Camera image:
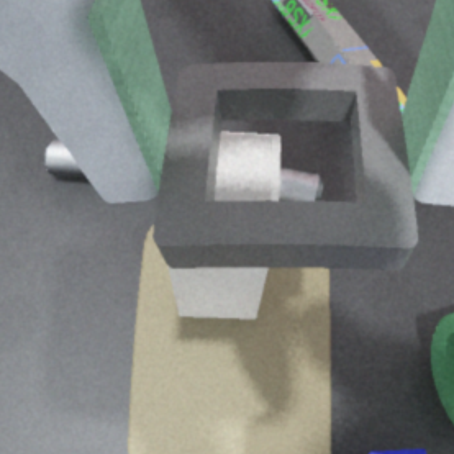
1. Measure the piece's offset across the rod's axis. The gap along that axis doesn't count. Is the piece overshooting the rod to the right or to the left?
right
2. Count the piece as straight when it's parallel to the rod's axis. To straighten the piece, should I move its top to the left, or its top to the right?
Top to the right
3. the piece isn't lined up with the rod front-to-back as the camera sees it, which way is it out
forward, toward the camera
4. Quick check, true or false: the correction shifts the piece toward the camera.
False
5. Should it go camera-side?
No.
